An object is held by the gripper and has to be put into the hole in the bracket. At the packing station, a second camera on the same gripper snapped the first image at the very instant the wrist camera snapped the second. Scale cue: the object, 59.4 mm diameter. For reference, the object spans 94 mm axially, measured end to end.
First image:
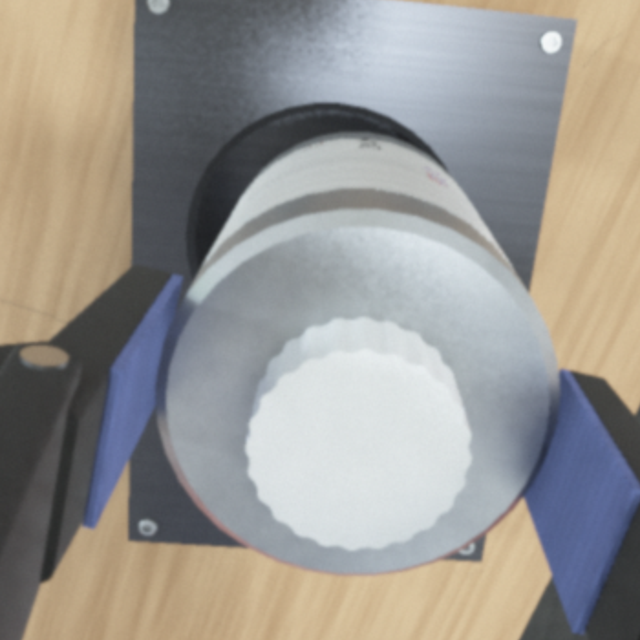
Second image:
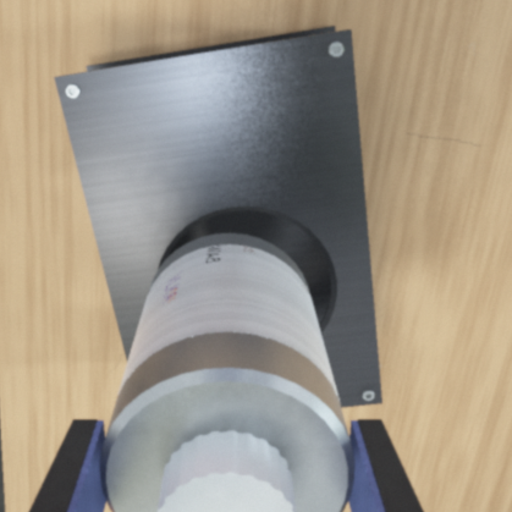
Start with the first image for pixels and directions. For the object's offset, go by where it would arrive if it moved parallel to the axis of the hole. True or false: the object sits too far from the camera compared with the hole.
True
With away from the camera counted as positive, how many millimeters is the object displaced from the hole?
1.0 mm
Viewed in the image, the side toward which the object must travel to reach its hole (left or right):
Left
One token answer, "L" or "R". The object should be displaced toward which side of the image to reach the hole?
L
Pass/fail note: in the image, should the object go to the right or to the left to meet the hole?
To the left
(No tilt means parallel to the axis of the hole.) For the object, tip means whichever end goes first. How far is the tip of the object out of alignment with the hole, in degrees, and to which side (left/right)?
2 degrees, right
